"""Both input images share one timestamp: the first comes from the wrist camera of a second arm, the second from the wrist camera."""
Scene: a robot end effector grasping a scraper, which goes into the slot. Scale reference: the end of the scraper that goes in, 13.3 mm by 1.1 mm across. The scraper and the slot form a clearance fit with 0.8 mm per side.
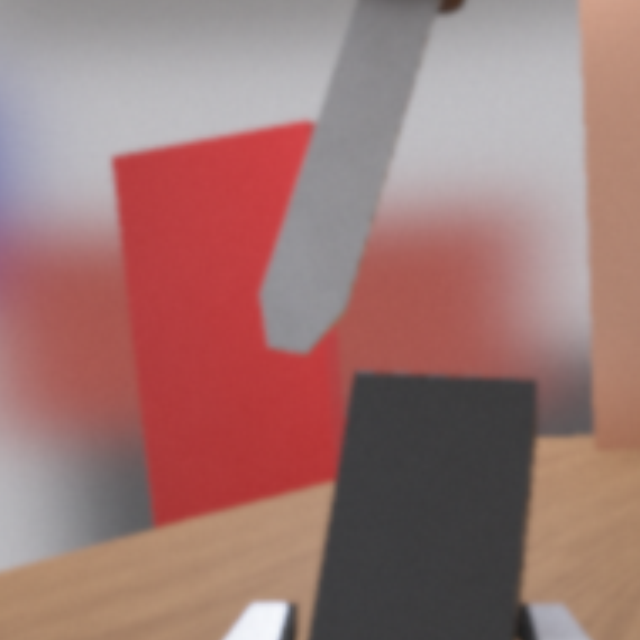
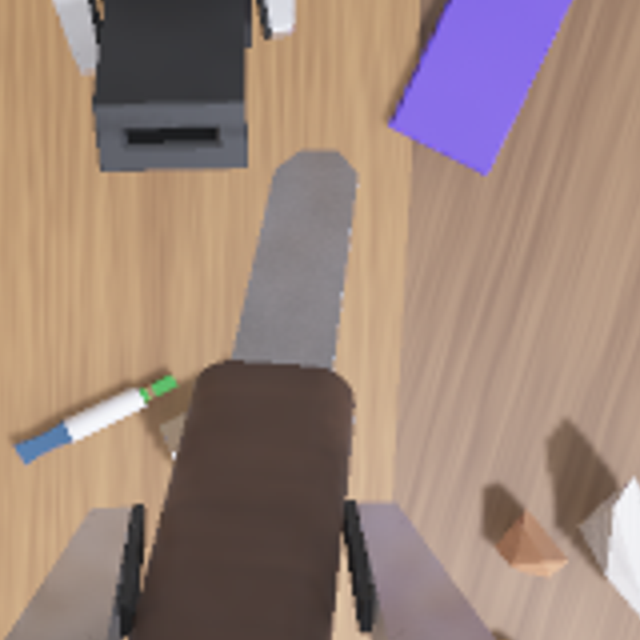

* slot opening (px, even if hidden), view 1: x=448, y=399
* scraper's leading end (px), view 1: x=287, y=350
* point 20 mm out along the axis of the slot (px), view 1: x=464, y=285
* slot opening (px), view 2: x=171, y=138
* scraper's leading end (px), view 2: x=320, y=151
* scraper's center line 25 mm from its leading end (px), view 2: x=306, y=229
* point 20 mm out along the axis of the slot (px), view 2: x=168, y=210
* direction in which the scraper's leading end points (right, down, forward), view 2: [0.13, -0.64, 0.76]
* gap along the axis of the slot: 6.4 mm
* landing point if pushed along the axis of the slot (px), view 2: x=318, y=129
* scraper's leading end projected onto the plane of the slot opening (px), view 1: x=280, y=387
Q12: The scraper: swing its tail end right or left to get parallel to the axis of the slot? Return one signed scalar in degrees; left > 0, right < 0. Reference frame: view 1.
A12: 6
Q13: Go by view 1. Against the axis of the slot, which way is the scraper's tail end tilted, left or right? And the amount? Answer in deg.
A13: right, 6 deg
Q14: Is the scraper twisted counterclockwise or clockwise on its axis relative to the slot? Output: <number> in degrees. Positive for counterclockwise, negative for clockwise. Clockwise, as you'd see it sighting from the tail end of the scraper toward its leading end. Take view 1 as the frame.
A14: 0
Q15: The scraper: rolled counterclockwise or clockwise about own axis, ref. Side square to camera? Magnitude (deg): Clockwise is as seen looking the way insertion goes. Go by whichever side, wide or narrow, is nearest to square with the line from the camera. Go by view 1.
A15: clockwise, 22 deg
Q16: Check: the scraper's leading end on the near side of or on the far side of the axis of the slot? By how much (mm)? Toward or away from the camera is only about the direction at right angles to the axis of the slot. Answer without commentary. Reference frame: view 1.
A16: far side, 4.9 mm
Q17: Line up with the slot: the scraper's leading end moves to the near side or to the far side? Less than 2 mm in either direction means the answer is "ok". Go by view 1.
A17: near side
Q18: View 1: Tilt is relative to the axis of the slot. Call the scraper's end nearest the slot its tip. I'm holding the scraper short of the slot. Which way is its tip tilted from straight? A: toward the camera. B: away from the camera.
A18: B
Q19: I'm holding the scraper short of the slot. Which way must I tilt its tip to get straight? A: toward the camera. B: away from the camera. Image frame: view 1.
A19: A
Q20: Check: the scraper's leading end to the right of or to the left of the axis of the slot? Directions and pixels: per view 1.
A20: left
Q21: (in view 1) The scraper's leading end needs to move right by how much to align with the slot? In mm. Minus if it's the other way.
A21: 24.1
